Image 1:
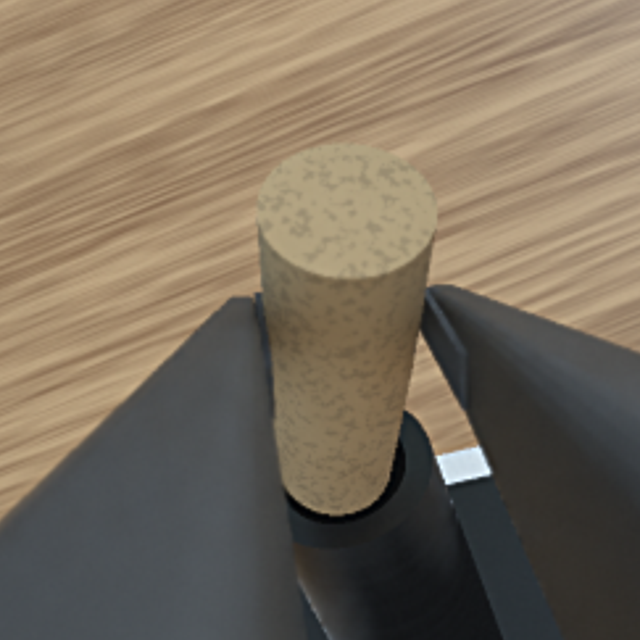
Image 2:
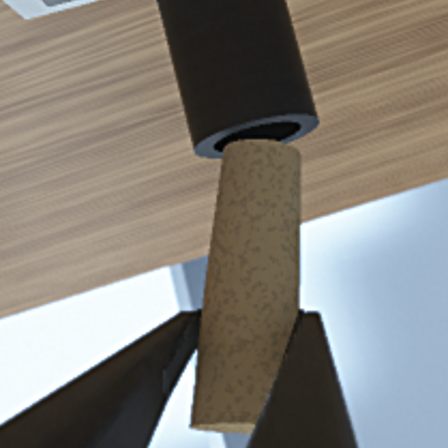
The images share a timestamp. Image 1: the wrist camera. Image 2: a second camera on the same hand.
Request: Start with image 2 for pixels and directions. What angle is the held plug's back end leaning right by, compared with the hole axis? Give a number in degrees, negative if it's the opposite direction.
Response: -17.2

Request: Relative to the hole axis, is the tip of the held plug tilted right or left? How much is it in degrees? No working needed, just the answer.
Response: right, 17.2 deg

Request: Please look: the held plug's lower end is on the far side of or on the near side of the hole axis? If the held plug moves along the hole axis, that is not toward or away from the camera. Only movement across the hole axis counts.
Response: near side

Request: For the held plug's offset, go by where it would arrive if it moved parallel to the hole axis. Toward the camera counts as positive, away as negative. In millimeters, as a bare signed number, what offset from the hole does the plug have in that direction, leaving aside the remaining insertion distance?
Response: 1.7

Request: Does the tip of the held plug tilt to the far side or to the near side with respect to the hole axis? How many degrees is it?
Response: far side, 8.3 deg

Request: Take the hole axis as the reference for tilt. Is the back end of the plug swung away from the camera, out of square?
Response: No

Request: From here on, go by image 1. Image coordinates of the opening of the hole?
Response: (342, 468)

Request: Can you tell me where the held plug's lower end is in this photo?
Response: (334, 463)

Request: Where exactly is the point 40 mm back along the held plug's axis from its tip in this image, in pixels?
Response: (344, 239)

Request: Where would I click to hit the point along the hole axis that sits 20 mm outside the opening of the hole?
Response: (292, 356)

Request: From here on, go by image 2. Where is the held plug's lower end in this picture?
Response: (262, 153)

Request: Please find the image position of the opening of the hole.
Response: (257, 137)

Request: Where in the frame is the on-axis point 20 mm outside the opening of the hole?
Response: (287, 250)

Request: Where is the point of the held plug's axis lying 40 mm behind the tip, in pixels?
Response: (244, 398)

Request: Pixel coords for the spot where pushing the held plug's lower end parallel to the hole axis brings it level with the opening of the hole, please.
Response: (257, 134)

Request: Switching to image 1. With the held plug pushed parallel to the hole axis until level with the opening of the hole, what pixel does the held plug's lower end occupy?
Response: (342, 480)
